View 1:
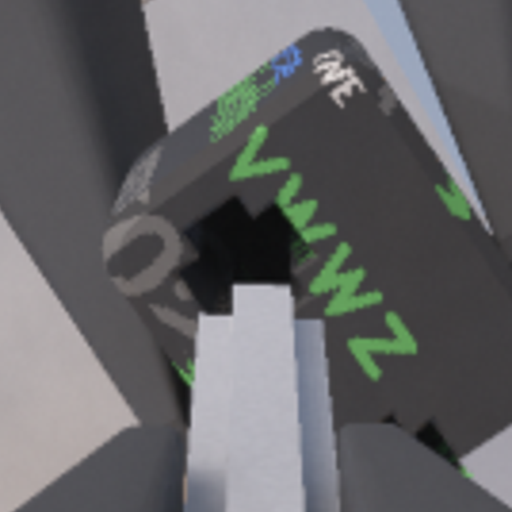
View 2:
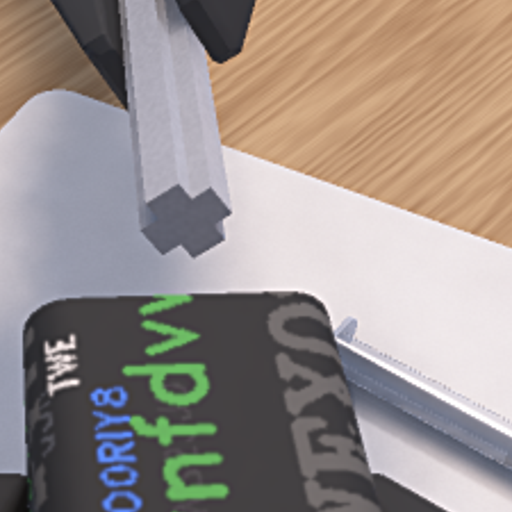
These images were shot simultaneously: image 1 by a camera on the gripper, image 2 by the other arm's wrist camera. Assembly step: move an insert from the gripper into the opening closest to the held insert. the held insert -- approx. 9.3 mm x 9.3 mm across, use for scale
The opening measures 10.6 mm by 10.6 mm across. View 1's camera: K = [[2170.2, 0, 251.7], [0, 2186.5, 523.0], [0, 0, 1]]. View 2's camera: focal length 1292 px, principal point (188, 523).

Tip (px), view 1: (259, 344)
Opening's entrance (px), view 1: (245, 264)
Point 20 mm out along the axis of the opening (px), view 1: (244, 310)
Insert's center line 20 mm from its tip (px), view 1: (260, 433)
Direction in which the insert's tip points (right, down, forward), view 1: [0.00, -0.37, 0.93]
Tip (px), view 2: (186, 222)
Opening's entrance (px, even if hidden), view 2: (213, 356)
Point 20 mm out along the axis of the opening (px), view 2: (186, 218)
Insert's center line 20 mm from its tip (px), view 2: (172, 118)
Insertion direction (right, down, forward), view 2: [0.13, 0.81, -0.57]
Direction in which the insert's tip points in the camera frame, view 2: [0.08, 0.76, -0.64]
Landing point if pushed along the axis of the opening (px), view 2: (214, 372)
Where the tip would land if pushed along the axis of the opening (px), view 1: (258, 290)
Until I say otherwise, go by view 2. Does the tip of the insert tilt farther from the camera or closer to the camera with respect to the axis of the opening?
Closer
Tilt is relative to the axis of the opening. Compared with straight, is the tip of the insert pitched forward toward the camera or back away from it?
The tip is pitched forward toward the camera.
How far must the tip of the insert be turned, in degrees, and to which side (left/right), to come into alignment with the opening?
2 degrees, right
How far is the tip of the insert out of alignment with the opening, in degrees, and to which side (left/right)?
2 degrees, left
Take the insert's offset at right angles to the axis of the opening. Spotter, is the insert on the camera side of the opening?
No
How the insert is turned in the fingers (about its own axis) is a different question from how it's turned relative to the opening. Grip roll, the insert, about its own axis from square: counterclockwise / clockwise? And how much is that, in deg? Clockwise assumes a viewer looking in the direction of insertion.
3 degrees clockwise
